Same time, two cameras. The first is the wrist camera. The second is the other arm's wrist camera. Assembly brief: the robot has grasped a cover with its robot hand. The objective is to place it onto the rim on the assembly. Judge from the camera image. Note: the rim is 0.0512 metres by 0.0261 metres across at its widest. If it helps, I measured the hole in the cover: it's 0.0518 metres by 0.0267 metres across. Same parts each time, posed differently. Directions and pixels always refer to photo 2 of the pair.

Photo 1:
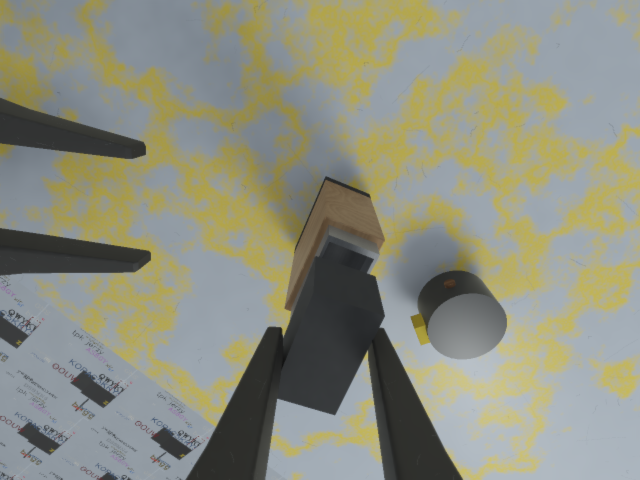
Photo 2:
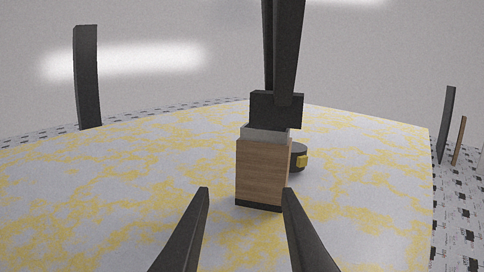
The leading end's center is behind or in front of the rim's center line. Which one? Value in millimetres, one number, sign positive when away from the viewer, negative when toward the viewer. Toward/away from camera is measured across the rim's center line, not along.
-1.3
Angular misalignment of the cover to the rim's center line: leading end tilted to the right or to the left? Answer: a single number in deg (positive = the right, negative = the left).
0
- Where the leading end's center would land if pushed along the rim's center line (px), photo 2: (276, 127)
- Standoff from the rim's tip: 4.9 mm

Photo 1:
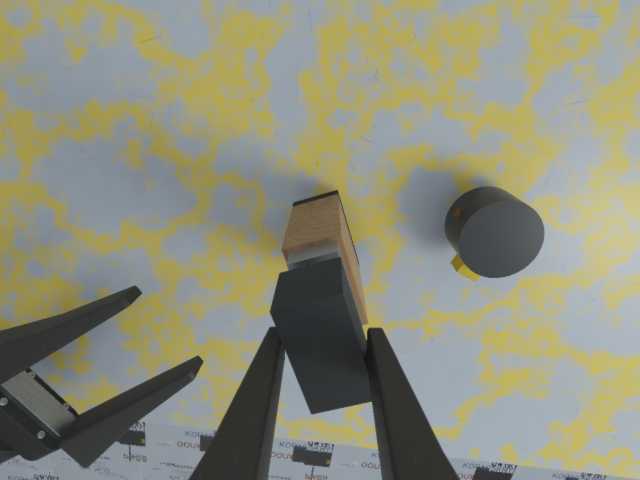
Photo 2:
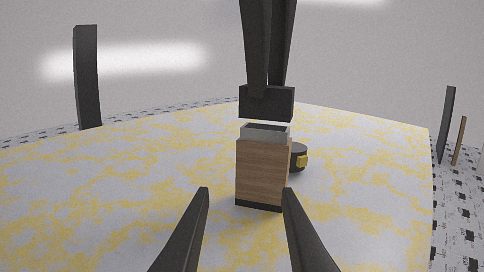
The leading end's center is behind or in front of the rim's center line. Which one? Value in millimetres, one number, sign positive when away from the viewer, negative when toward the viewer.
0.0
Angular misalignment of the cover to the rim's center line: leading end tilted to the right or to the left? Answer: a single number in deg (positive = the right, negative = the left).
0
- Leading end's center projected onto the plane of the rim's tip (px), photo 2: (266, 126)
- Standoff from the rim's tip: 10.9 mm

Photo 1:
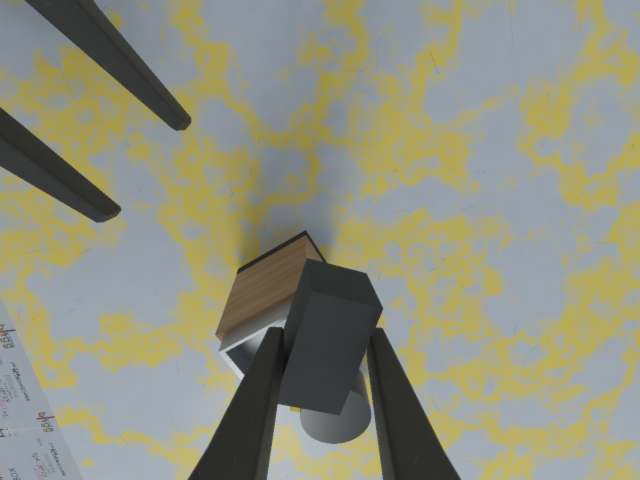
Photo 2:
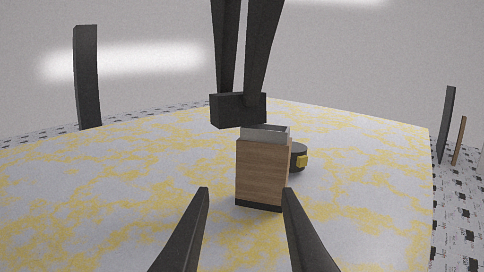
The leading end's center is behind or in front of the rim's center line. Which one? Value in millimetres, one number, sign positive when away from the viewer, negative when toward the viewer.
1.7
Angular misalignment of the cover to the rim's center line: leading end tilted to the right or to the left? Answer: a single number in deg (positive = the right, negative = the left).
3
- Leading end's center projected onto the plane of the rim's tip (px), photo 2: (238, 125)
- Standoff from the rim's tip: 2.1 mm

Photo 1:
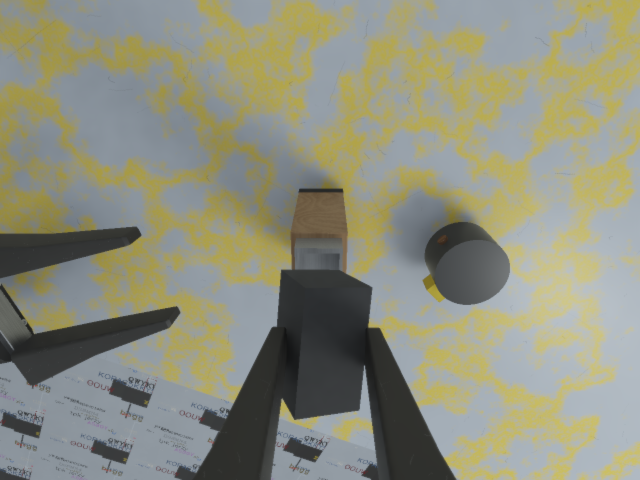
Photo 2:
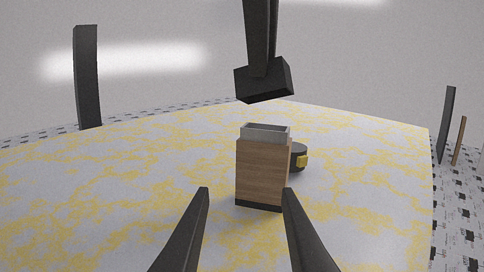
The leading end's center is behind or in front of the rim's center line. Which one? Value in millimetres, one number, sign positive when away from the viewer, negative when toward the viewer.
-5.3
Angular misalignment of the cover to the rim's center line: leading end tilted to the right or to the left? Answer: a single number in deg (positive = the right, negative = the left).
10
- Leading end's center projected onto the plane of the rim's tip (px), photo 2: (264, 128)
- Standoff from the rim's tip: 34.3 mm

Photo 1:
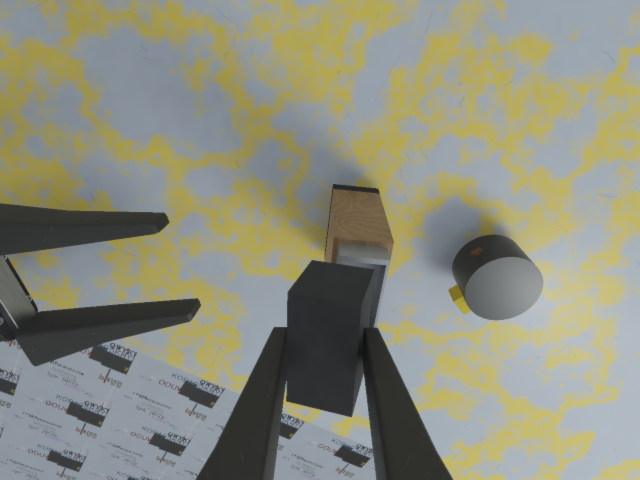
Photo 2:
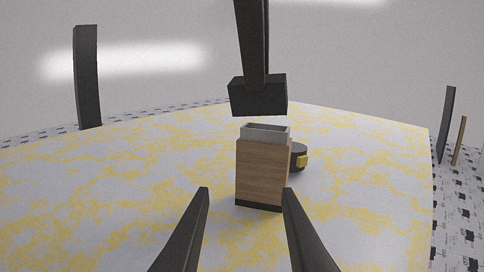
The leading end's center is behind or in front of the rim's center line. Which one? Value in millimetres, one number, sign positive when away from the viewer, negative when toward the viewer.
-9.8
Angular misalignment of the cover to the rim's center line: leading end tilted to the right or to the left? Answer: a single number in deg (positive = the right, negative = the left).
8
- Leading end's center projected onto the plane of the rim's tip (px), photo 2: (260, 129)
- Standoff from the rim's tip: 20.8 mm

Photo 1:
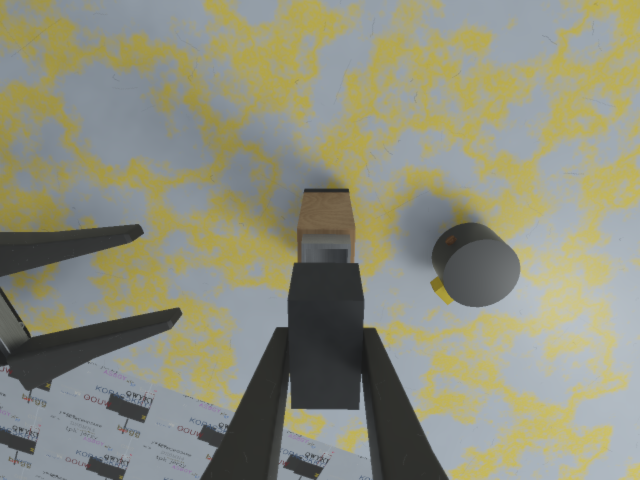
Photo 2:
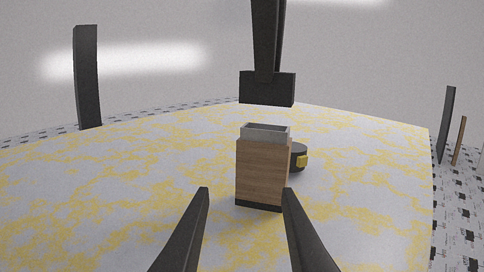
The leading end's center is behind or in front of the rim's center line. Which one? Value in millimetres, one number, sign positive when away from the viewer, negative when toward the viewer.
0.0
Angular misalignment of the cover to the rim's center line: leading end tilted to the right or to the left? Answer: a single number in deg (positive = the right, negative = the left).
0
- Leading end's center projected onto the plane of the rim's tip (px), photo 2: (266, 126)
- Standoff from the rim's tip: 26.4 mm
